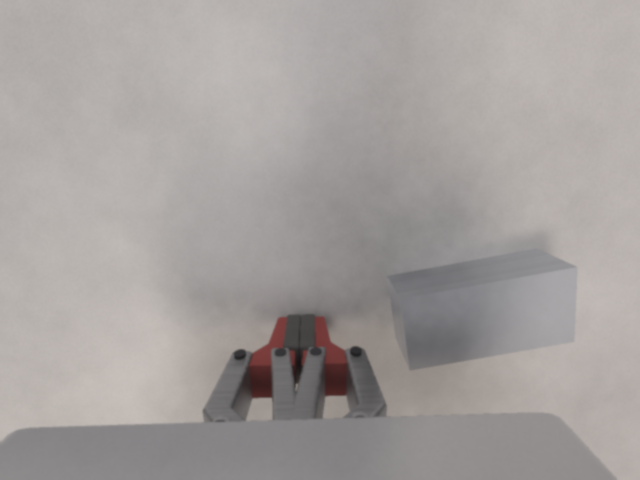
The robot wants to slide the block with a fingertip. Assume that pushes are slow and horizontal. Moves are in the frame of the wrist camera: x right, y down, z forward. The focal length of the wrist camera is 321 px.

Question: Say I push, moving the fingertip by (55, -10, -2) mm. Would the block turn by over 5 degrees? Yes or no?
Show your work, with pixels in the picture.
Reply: The push goes from (301, 330) to (418, 309).
In the picture, it goes mostly right.
The center of mass is at (475, 307). Projected to the push's height, it's at (467, 299).
The push's line passes through the center of mass.
Pushing right, through the center of mass, slides it with almost no turn.
Answer: No

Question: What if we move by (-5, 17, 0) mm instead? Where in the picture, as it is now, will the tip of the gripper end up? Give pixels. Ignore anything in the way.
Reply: (290, 366)

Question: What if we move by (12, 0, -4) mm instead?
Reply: (327, 332)
